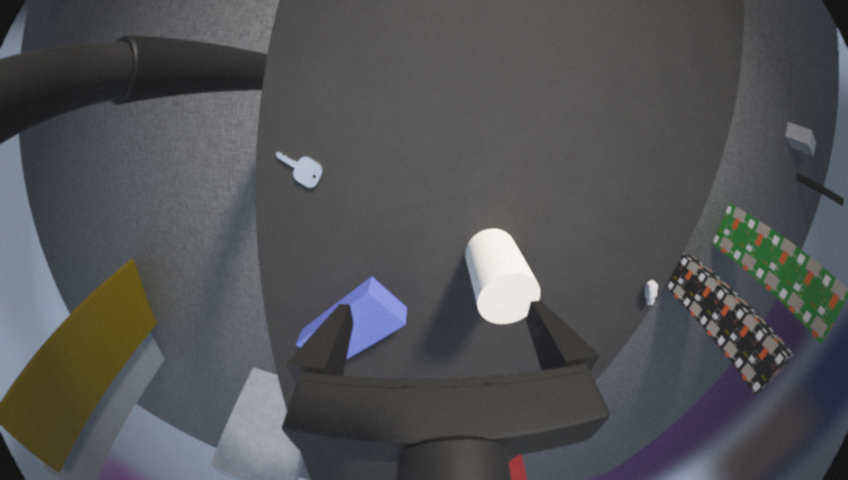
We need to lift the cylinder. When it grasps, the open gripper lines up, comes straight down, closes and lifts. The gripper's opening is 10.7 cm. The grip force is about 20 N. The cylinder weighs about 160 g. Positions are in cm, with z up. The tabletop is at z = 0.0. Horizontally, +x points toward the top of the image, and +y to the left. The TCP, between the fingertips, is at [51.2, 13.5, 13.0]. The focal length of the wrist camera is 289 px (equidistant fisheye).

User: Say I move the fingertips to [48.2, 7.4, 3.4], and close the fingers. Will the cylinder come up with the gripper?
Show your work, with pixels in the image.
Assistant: Open fingertips: [442, 269] and [550, 266]
Their height above the table: 3.4 cm
Way in: clear.
The fingers overlap it by 4.6 cm from their tips.
Width at the pads: 5.3 cm
Once gripped, the pads press on it head-on.
Weight: about 160 g
Center of mass: [499, 273], 0.2 cm horizontally from the middle of where it's gripped
The pads can hold that.
Answer: Yes

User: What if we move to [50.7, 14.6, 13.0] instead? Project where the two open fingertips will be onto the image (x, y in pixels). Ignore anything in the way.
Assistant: [336, 318] and [510, 317]

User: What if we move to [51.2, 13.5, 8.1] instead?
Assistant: [365, 269] and [509, 267]

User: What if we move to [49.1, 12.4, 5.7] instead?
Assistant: [386, 275] and [511, 273]
